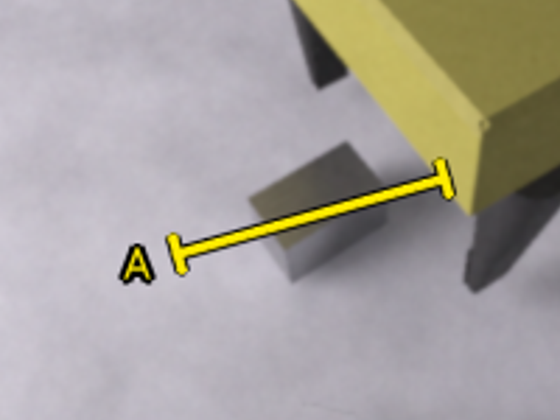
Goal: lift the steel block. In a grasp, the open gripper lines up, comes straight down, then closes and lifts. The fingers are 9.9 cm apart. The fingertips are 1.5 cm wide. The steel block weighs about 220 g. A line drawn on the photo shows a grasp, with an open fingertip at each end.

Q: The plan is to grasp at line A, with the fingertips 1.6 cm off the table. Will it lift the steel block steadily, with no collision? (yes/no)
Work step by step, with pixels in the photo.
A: Open fingertips: [177, 254] and [444, 178]
Way in: clear.
The fingers overlap it by 1.0 cm from their tips.
Width at the pads: 4.7 cm
Once gripped, the pads press on it about 10° from head-on.
Weight: about 220 g
Center of mass: [319, 211], 0.3 cm horizontally from the middle of where it's gripped
The pads can hold that.
Answer: yes
